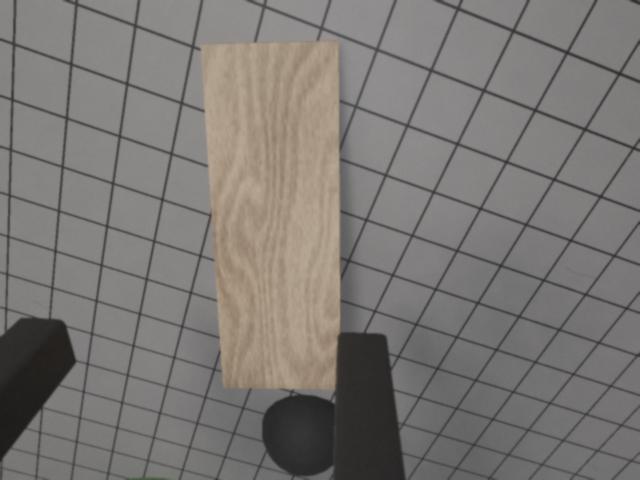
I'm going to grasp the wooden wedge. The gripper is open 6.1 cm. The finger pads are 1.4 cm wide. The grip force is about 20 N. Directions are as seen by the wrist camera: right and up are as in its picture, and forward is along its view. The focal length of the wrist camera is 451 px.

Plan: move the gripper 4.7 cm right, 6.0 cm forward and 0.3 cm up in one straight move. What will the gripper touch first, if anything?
The wooden wedge

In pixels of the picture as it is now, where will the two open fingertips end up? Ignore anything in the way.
(292, 296) and (461, 303)

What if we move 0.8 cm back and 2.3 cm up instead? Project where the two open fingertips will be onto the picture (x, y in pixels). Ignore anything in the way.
(52, 241) and (337, 253)

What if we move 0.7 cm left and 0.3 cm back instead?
(35, 344) and (304, 356)

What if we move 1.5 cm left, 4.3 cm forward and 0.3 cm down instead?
(99, 322) and (285, 330)

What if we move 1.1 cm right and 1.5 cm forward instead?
(144, 329) and (376, 339)

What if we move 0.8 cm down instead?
(72, 377) and (336, 390)

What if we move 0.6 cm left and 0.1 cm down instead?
(45, 345) and (308, 357)
